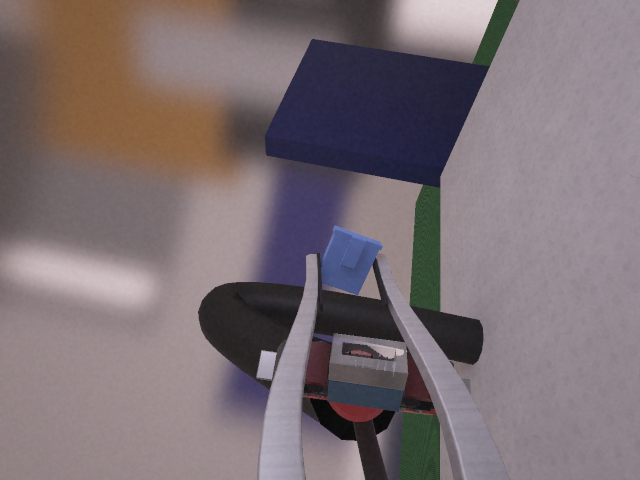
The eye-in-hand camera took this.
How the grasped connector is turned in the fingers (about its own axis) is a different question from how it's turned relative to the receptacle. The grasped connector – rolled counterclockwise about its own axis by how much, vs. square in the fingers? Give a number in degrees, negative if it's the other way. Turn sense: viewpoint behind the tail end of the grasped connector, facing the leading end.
-1
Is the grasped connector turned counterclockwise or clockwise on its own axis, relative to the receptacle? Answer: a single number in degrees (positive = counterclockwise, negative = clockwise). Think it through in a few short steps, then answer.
Across its leading end, its midline runs from (315, 278) to (357, 292)
Matched to the receptacle, that would run from (315, 277) to (357, 294)
So it's rolled about 7° counterclockwise
=> +7
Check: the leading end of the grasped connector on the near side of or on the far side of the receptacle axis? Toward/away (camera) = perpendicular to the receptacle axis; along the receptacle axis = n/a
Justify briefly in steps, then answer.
Leading end at (336, 285), receptacle at (368, 351)
Gap along the axis ≈ 7.1 mm
Pushed straight in, it lands at (335, 296)
Its miss has a component of 50.0 px to the far side
Scale that way ≈ 1.73 px/mm
Offset = 50.0 / 1.73 = 28.9 mm
=> Far side
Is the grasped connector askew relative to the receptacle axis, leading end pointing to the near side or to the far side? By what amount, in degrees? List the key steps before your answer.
If it were straight, the grasped connector would be seen about 48° from end-on
It's seen about 67° from end-on
Its tail end leans 67 - 48 = 19° to the far side, so its leading end points to the near side
=> 19 deg to the near side
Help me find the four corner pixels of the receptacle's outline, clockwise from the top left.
(342, 342), (396, 348), (396, 361), (341, 354)
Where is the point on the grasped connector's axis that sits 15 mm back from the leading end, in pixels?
(348, 257)
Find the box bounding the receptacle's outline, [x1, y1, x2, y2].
[341, 342, 396, 361]
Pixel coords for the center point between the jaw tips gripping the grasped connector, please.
(345, 256)
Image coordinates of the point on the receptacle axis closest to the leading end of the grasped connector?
(370, 339)
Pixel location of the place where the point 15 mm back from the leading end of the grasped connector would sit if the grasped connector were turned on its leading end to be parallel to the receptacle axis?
(337, 260)
